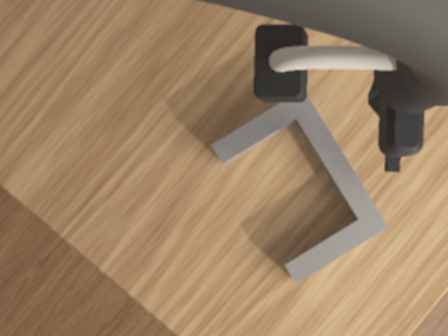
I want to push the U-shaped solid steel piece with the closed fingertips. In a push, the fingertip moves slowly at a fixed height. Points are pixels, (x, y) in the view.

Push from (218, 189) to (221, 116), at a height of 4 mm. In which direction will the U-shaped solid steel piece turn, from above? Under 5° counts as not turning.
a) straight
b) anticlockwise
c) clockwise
c
